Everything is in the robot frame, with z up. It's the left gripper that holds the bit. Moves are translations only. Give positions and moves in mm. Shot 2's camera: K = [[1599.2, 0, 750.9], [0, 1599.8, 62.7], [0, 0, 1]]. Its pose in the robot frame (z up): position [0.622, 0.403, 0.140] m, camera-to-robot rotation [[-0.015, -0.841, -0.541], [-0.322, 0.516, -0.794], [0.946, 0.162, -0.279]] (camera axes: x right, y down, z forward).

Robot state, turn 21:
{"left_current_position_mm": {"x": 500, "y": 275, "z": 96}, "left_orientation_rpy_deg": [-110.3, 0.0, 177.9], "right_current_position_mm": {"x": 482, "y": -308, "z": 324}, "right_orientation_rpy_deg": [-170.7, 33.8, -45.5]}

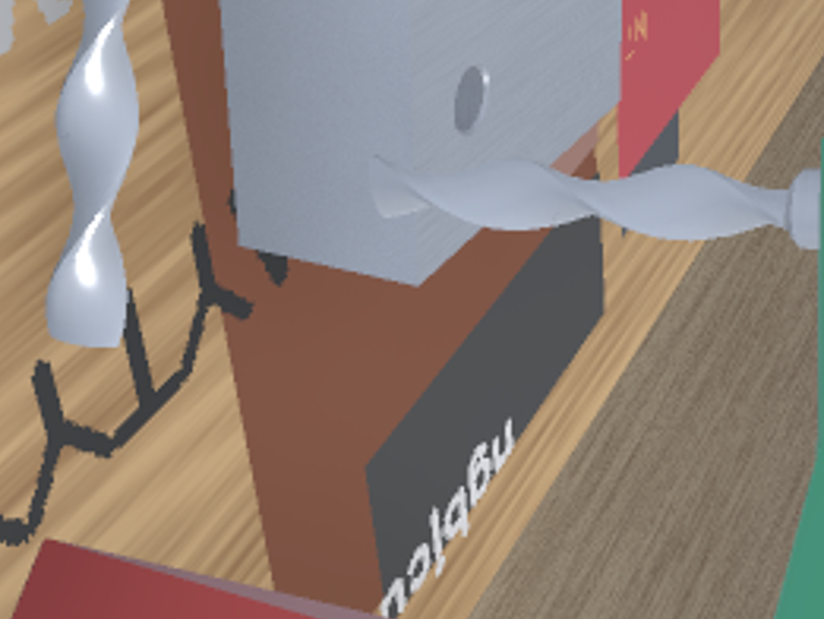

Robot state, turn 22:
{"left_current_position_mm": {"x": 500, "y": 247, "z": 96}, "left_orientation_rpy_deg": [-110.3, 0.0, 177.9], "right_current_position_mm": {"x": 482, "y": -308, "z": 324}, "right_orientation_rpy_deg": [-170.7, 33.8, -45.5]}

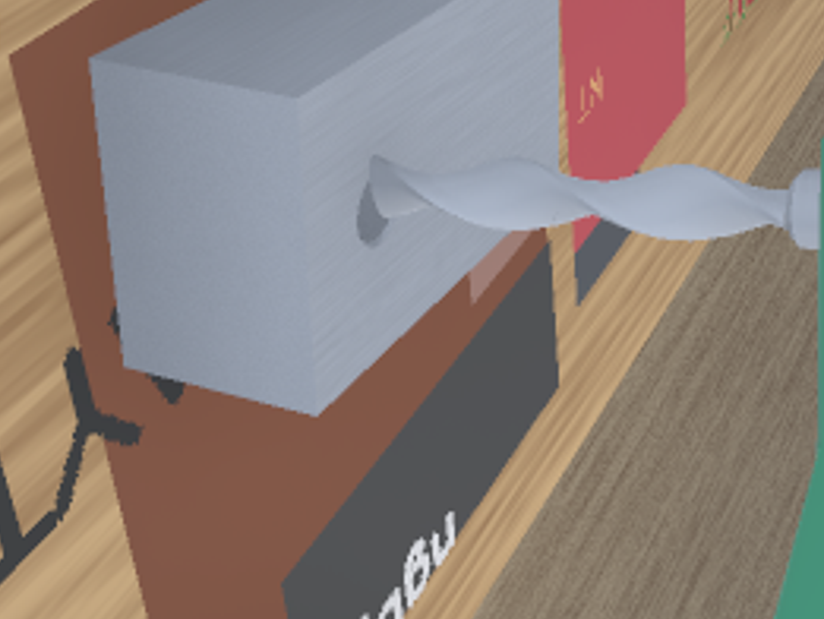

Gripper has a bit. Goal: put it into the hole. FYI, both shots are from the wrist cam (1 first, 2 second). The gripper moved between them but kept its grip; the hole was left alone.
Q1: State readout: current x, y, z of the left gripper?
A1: {"x": 500, "y": 247, "z": 96}
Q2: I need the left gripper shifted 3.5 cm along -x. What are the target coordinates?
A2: {"x": 465, "y": 247, "z": 96}
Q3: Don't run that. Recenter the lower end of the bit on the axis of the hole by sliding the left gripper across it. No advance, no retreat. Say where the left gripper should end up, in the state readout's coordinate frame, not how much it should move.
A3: {"x": 496, "y": 247, "z": 96}
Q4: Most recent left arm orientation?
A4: [-110.3, 0.0, 177.9]
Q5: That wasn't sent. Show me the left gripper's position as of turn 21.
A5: {"x": 500, "y": 275, "z": 96}
